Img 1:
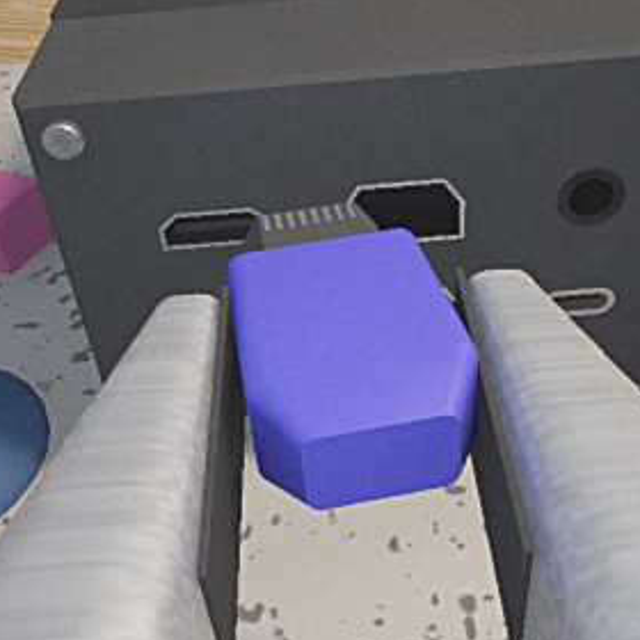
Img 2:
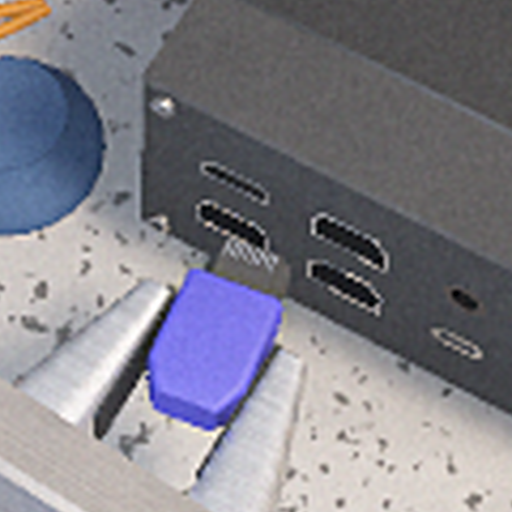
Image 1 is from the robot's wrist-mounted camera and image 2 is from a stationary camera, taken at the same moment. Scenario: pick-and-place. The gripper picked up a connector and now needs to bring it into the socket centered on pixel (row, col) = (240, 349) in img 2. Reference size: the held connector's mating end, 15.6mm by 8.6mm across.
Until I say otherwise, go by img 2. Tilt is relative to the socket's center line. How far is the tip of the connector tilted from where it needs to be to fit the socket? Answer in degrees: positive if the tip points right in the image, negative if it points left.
-7°
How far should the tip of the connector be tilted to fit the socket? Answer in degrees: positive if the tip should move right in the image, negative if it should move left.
+7°
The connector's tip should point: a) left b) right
b
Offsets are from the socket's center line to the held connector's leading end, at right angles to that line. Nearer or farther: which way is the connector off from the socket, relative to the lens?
Nearer
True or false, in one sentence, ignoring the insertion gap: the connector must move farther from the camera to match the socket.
True, it must move farther from the camera.
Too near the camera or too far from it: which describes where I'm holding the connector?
Too near the camera.
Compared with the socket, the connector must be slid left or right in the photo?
Right
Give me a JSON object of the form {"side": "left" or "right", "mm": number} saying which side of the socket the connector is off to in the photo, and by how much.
{"side": "left", "mm": 13.9}
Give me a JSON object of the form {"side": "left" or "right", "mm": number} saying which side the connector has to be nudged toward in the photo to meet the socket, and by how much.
{"side": "right", "mm": 13.9}
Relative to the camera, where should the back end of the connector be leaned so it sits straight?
Away from the camera
